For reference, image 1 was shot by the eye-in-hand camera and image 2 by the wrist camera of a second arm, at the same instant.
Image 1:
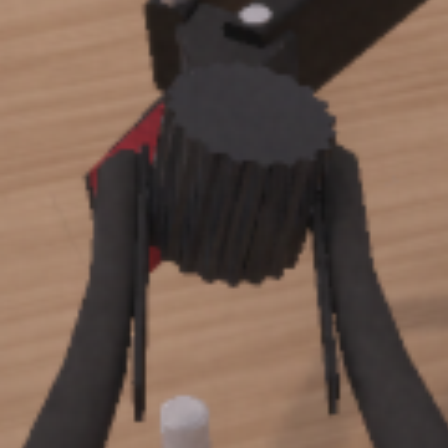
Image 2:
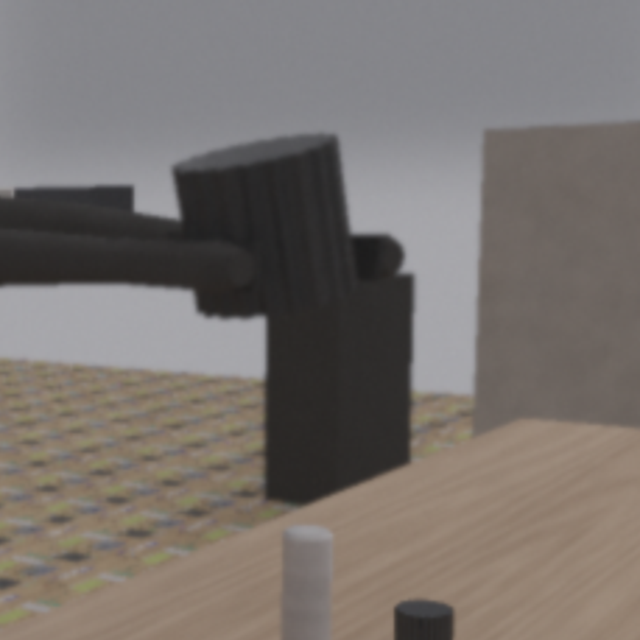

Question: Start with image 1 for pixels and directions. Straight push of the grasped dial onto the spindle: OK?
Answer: Not yet. Swing the grasped dial's tail end 13° left, pivoting on its bottom. Move the grasped dial 4.9 mm left. Then slide it straight on.
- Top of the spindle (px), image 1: (184, 410)
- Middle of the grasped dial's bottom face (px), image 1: (222, 231)
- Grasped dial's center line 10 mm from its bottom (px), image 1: (242, 149)
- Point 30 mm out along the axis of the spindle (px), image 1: (169, 192)
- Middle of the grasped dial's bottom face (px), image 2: (275, 296)
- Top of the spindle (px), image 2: (307, 530)
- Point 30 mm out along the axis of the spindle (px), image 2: (310, 241)
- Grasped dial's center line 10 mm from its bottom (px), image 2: (260, 196)
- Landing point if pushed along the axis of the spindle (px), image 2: (274, 538)
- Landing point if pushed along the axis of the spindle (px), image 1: (229, 408)
